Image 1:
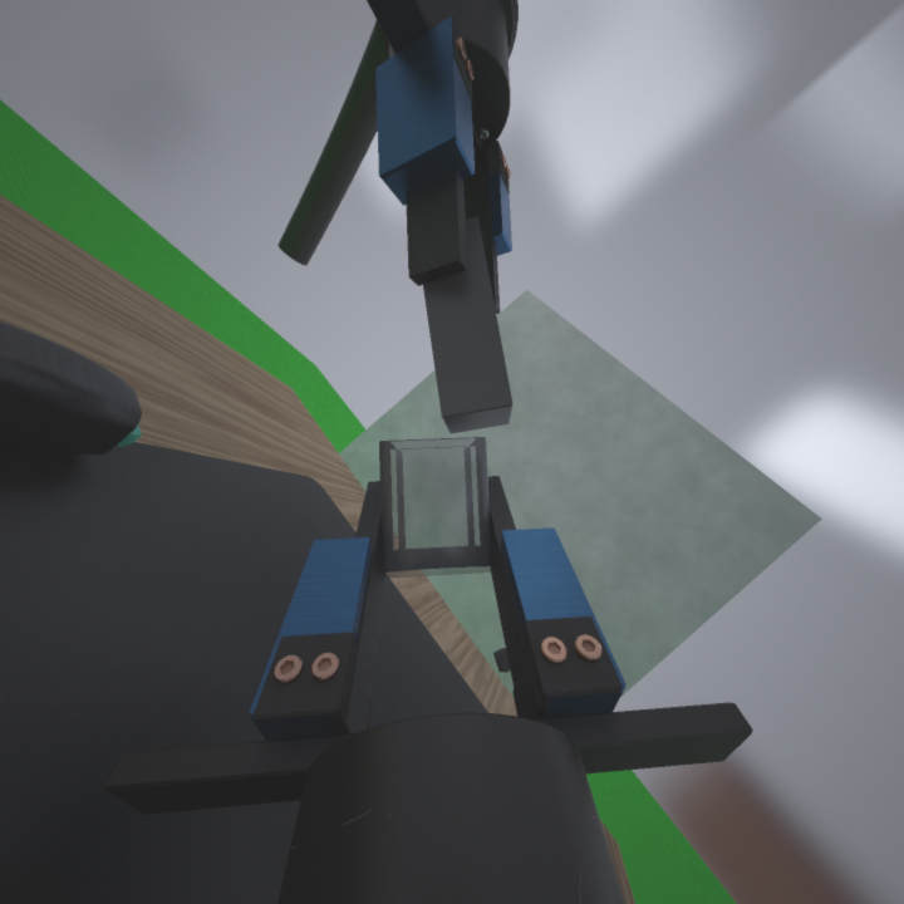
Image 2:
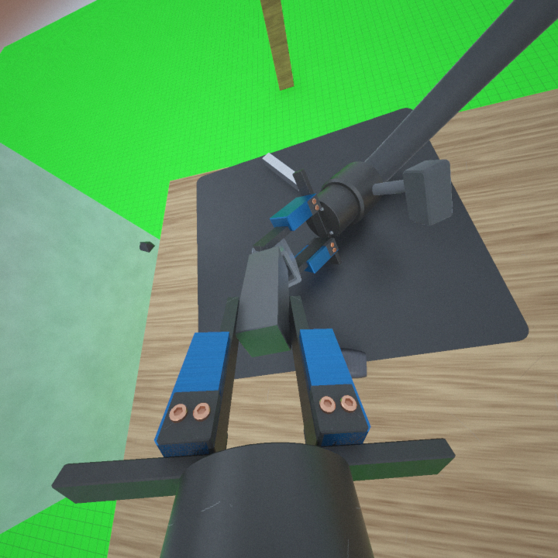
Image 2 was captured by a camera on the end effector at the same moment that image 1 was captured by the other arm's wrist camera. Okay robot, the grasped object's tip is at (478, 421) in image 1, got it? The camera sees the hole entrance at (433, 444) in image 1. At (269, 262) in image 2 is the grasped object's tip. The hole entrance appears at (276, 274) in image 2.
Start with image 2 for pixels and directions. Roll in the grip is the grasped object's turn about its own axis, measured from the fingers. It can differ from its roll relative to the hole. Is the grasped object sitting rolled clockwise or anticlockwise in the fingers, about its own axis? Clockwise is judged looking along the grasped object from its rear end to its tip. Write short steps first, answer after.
Across its tip, its midline runs from (255, 266) to (282, 258)
Square in the fingers, that would run from (254, 261) to (283, 262)
So it's rolled about 20° anticlockwise
Answer: Anticlockwise

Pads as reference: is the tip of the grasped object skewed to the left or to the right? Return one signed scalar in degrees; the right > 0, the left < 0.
4

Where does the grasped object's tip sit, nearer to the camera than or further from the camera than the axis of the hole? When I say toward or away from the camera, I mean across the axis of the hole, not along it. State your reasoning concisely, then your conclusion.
Image 2: tip at (269, 262), hole at (276, 274)
Image 1: tip at (478, 421), hole at (433, 444)
Let g be the gap along the axis, d the offset away from image 2's camera, and s the offset to the right in image 2
s ≈ -6.2 mm
In image 2 it looks -12.4 mm out along the axis: 0.5 g + 0.87 d + 0.02 s = -12.4
In image 1 it looks 9.1 mm out along the axis: 1.0 g - 0.04 d + 0.09 s = 9.1
Solving: g = 8.9 mm, d = -19.2 mm
Answer: Nearer

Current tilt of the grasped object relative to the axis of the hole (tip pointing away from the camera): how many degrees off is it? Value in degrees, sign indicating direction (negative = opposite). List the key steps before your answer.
Tip at (269, 262)
50 mm back along its center line: (266, 299)
If it were straight, that would be at (270, 291)
The difference has a component of 7.4 px further from the camera
At about 1.08 px/mm, that's 7.4 / 1.08 = 6.9 mm
Its rear end leans asin(6.9 / 50) = 8° that way, so its tip points nearer to the camera
Answer: -8

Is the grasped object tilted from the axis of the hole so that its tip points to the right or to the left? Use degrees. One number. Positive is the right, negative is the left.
5

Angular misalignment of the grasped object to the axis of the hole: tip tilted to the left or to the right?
Right

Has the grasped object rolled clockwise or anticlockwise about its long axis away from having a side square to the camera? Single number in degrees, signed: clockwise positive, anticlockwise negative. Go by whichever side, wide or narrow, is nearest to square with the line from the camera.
-24

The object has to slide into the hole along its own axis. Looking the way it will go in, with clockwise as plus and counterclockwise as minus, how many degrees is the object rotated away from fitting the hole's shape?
+9°

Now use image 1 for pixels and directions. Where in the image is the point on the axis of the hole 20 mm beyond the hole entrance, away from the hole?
(431, 398)

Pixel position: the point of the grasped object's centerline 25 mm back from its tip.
(469, 368)

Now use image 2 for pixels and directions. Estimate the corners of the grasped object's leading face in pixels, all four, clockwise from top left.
(250, 254), (278, 246), (287, 269), (261, 276)

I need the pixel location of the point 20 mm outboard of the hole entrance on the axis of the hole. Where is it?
(277, 284)

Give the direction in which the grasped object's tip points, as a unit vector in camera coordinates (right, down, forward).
[0.01, -0.63, 0.78]

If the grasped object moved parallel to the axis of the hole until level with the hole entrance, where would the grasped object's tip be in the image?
(268, 258)

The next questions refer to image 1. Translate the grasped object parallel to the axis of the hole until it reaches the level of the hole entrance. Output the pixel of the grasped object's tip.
(479, 441)

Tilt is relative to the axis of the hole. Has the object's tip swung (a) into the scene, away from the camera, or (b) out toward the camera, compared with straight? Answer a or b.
b

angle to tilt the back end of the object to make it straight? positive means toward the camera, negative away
+7°
